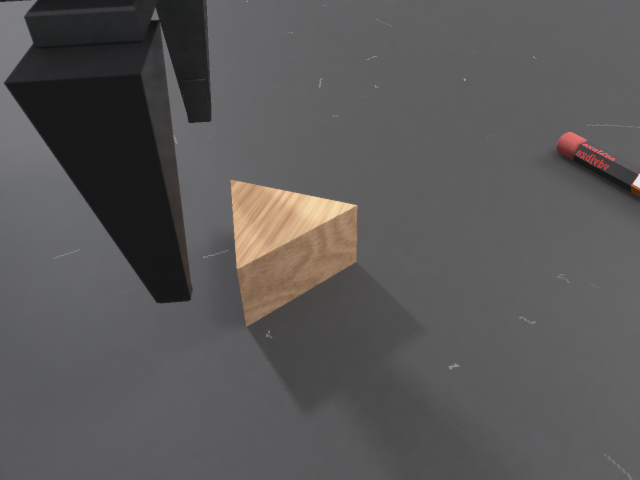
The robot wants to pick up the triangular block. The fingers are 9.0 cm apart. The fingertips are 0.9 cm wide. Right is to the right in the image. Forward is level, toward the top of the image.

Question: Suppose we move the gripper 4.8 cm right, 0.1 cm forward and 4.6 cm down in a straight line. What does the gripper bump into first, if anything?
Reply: The table
